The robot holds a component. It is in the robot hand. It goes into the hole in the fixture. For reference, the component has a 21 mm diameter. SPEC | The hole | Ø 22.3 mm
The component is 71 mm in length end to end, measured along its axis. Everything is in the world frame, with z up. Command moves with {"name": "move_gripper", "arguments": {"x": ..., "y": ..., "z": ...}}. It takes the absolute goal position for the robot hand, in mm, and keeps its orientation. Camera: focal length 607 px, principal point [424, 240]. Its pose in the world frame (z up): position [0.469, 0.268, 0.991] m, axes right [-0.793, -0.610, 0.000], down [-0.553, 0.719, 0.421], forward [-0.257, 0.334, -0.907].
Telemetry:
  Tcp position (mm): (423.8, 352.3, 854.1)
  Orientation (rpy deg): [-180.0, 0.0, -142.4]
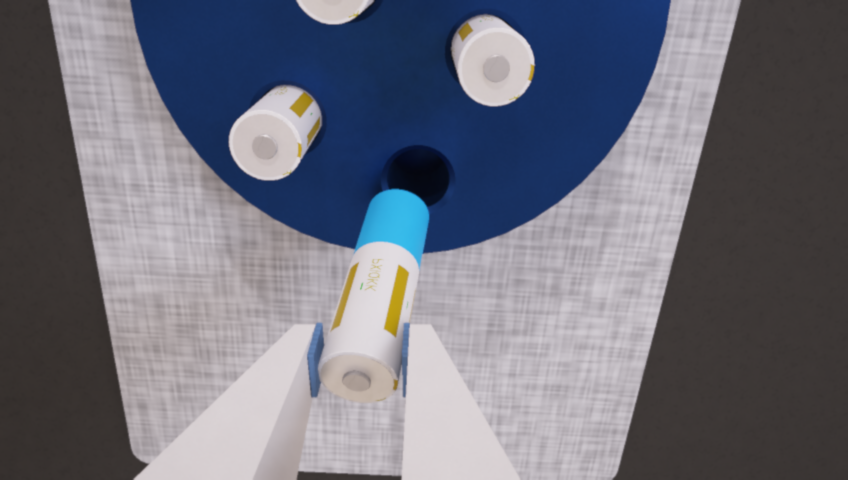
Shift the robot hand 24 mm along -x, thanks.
{"name": "move_gripper", "arguments": {"x": 399.8, "y": 352.3, "z": 854.1}}
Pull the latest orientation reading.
[-180.0, 0.0, -142.4]
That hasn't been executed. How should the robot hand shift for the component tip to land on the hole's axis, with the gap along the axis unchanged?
{"name": "move_gripper", "arguments": {"x": 423.6, "y": 341.7, "z": 854.1}}
